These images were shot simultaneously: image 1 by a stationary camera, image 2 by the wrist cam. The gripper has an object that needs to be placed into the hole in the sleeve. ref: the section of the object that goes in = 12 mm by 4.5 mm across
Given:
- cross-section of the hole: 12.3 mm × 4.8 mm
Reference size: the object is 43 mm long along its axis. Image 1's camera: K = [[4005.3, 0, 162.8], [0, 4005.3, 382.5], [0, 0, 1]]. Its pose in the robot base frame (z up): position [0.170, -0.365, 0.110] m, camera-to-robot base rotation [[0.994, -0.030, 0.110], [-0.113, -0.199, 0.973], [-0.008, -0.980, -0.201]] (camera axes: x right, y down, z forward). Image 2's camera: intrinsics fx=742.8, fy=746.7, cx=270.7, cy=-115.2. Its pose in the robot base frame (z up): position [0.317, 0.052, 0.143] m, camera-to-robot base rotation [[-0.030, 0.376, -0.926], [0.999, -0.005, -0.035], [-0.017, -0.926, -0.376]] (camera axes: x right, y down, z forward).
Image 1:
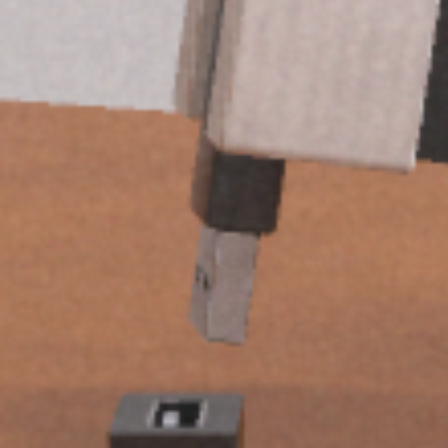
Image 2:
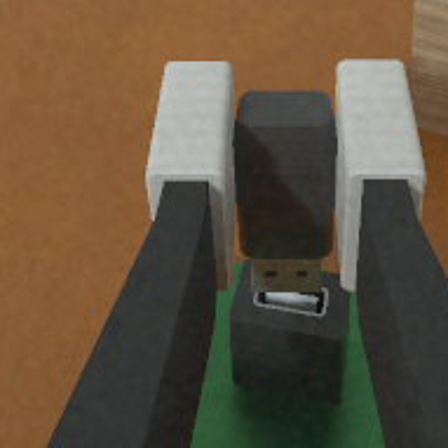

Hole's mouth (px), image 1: [177, 413]
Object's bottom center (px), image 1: [215, 332]
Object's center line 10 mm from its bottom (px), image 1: [228, 240]
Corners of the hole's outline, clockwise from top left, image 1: [159, 401], [203, 401], [197, 425], [151, 425]
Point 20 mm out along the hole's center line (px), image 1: [176, 228]
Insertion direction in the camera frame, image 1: [0.01, 0.98, 0.20]
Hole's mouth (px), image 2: [291, 297]
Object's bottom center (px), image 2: [286, 281]
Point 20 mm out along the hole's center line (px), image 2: [290, 214]
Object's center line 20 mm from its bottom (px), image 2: [285, 207]
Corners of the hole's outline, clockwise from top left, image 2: [261, 280], [325, 291], [322, 314], [255, 302]
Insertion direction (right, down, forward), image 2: [0.02, 0.93, 0.38]
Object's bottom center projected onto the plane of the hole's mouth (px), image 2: [286, 316]
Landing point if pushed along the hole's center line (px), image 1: [216, 413]
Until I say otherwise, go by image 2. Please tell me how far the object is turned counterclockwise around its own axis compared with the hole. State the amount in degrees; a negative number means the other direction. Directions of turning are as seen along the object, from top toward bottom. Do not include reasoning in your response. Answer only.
11.2
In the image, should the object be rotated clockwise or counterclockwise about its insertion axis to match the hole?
clockwise
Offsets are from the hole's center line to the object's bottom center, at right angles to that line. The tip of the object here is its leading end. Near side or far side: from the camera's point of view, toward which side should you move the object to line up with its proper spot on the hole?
Far side
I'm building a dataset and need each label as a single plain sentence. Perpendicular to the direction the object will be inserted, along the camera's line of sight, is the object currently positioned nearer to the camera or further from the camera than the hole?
It is positioned nearer to the camera.
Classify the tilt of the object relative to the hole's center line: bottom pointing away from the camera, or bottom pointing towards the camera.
Away
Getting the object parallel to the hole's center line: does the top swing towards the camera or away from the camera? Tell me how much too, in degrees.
8.5° away
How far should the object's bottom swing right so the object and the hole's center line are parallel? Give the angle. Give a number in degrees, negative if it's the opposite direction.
0.2
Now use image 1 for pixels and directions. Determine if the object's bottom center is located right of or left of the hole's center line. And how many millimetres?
4 mm right
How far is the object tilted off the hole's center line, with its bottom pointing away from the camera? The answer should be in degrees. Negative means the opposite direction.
-1.4
